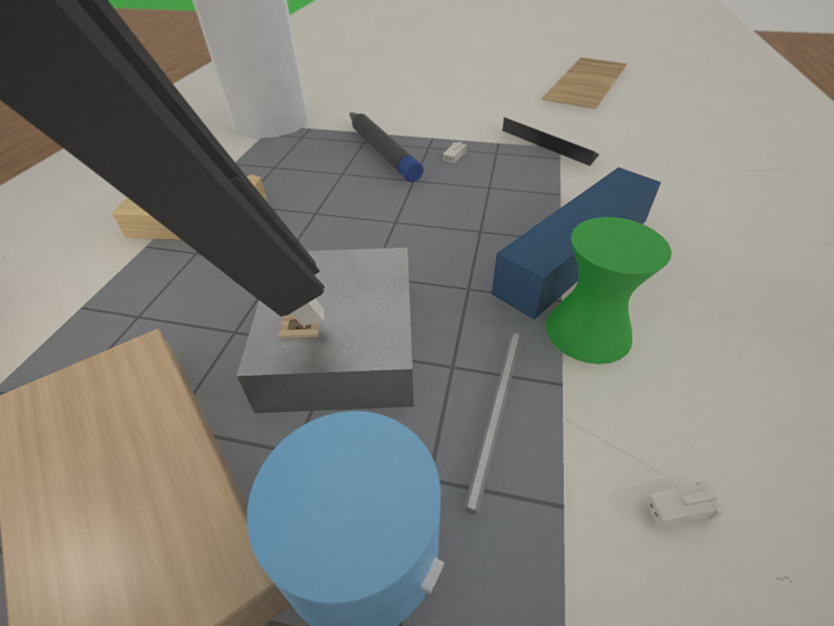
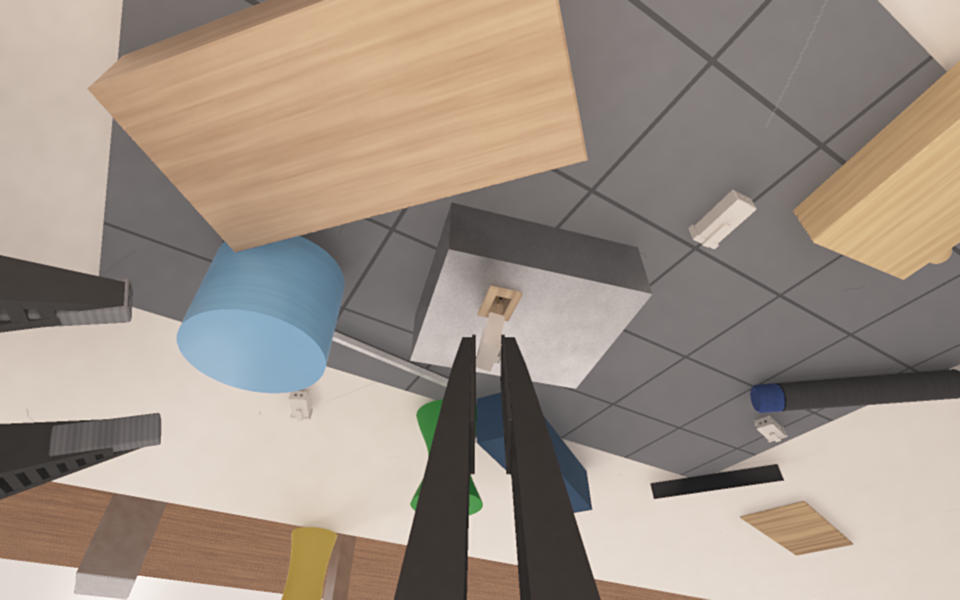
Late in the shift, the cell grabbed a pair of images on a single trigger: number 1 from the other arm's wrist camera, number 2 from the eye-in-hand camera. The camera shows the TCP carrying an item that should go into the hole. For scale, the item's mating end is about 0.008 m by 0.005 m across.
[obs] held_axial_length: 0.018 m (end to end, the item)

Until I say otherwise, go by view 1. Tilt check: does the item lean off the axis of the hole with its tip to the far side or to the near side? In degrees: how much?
8.0 degrees to the far side
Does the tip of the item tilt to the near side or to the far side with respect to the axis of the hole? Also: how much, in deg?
8.0 degrees to the far side
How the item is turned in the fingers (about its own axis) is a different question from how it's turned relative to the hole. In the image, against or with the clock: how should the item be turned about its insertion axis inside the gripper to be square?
against the clock
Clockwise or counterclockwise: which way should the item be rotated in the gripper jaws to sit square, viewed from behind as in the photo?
Counterclockwise
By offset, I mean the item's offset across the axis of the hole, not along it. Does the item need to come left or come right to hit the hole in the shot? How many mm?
Left, 5.2 mm
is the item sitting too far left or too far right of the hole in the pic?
too far right
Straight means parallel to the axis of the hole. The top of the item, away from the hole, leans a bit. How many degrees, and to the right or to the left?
17.3° to the left
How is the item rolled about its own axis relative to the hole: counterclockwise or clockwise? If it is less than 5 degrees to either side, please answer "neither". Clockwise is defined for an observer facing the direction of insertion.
neither
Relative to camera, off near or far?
Near
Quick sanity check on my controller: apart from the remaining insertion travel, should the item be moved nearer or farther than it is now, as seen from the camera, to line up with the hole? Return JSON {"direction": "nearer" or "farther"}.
{"direction": "farther"}
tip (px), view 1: [313, 318]
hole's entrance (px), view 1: [300, 324]
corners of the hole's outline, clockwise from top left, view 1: [289, 319], [312, 318], [310, 329], [287, 330]
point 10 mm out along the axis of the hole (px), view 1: [294, 303]
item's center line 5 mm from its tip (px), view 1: [307, 310]
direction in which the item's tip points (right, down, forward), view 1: [0.25, 0.51, 0.82]
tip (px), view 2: [493, 323]
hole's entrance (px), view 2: [499, 305]
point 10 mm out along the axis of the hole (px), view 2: [500, 330]
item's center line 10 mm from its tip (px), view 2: [490, 341]
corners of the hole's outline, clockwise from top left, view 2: [495, 295], [511, 299], [503, 315], [487, 312]
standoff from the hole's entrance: 3.0 mm
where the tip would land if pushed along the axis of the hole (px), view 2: [493, 316]
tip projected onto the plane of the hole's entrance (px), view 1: [315, 324]
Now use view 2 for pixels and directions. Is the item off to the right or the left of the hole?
It's off to the left.
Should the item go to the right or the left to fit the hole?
It should go to the right.
